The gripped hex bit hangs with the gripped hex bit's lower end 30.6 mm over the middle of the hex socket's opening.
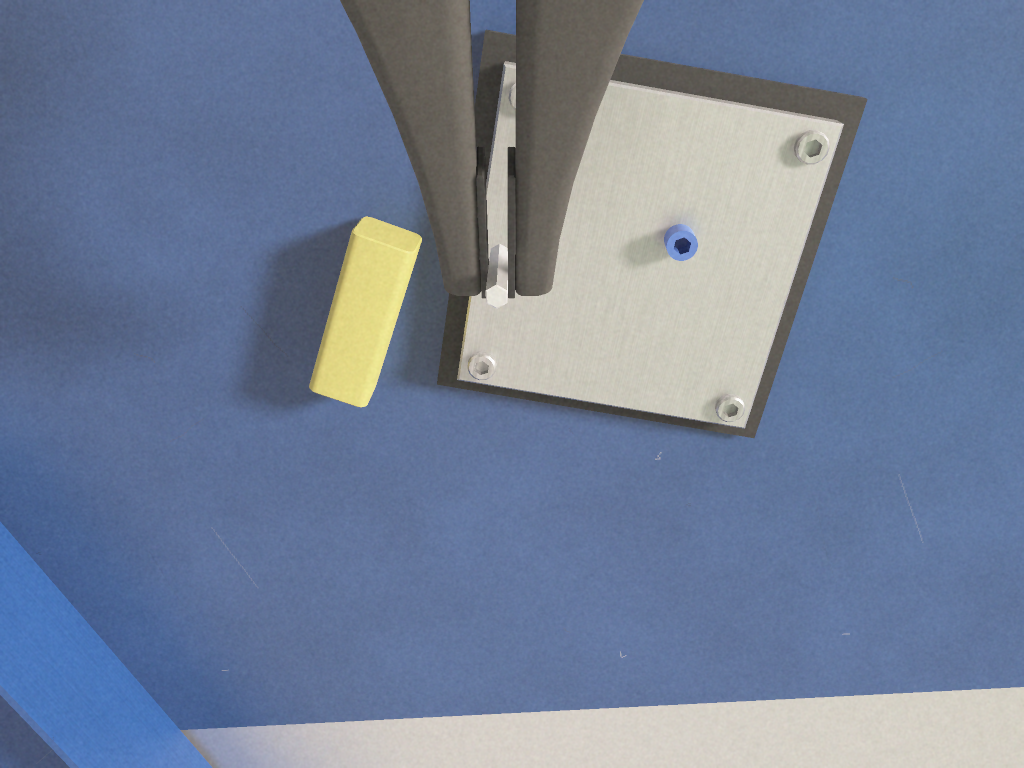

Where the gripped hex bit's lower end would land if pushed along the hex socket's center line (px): (509,210)

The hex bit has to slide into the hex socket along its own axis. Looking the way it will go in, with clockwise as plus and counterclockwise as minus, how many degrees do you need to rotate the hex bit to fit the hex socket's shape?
+9°

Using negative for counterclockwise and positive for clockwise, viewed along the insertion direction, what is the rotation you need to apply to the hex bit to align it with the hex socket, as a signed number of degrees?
+9°

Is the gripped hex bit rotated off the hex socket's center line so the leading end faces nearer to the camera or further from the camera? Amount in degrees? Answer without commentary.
5° further

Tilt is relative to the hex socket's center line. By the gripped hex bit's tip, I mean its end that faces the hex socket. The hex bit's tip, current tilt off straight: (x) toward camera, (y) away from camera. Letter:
y
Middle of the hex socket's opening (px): (682,246)
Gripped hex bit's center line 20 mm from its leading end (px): (497,278)

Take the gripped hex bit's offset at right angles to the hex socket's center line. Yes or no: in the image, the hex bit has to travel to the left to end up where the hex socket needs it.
No

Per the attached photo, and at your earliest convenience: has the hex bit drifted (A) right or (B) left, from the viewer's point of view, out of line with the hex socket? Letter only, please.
B

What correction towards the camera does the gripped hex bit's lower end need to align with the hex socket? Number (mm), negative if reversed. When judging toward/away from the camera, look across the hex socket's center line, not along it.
-13.3

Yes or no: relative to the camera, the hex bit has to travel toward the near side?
No
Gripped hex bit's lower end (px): (499,253)

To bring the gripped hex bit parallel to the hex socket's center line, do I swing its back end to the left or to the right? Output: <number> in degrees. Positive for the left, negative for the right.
4

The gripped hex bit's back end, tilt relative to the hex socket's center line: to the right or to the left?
Right
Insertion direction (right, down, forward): [0.05, -0.44, 0.90]
